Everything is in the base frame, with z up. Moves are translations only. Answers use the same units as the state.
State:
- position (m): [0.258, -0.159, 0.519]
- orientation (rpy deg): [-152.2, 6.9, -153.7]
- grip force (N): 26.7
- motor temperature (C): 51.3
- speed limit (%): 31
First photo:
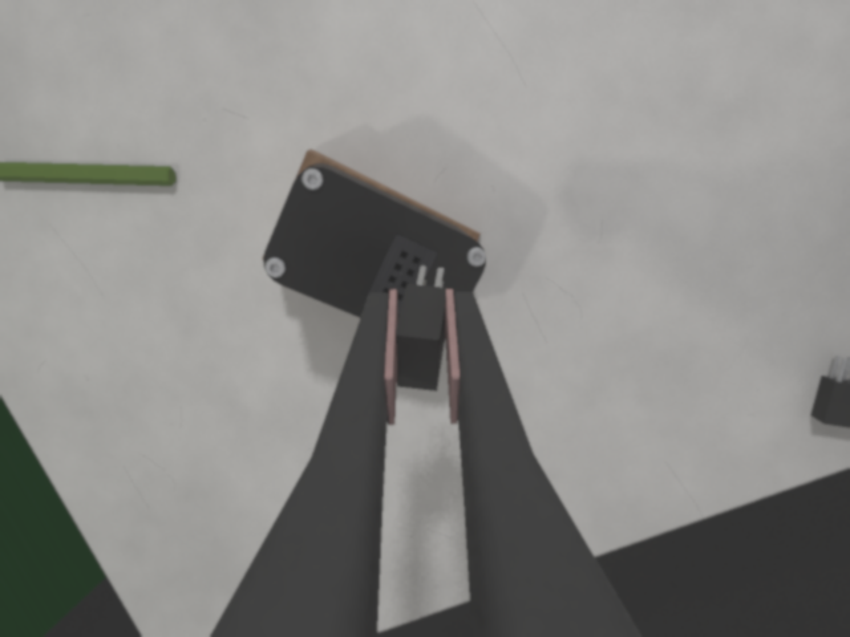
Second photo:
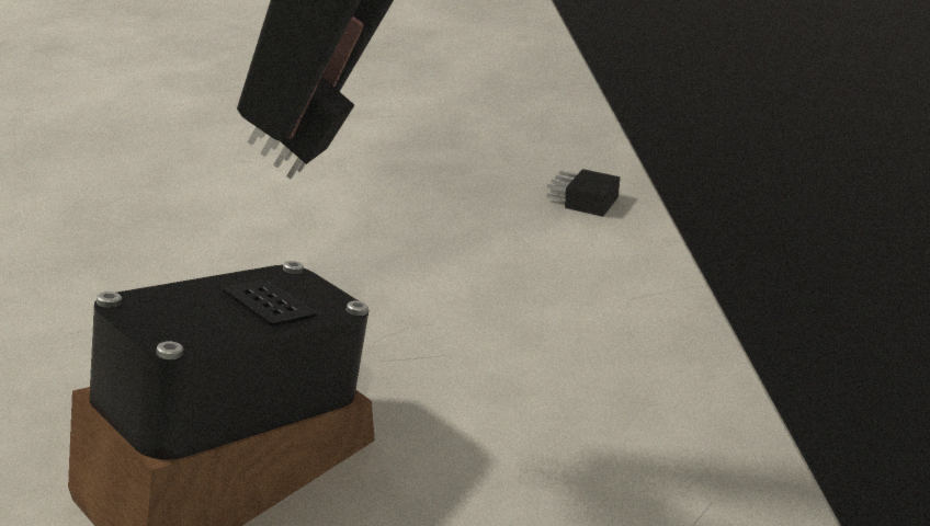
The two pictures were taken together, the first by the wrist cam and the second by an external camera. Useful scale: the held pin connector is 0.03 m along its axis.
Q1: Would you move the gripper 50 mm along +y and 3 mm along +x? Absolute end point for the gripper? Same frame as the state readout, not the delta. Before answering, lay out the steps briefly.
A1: Now at [0.258, -0.159, 0.519]
Move by [0.003, 0.050, 0.000]
x: 0.258 + 0.003 = 0.261
y: -0.159 + 0.050 = -0.109
z: 0.519 + 0.000 = 0.519
Answer: [0.261, -0.109, 0.519]
